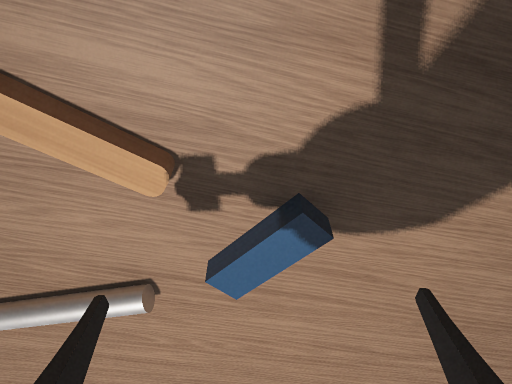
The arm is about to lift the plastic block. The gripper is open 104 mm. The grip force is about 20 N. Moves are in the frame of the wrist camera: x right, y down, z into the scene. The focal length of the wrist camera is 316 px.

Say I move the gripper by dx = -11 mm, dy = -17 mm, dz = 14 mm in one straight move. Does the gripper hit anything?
No

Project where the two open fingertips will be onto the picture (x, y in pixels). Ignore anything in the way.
(95, 242) and (368, 236)
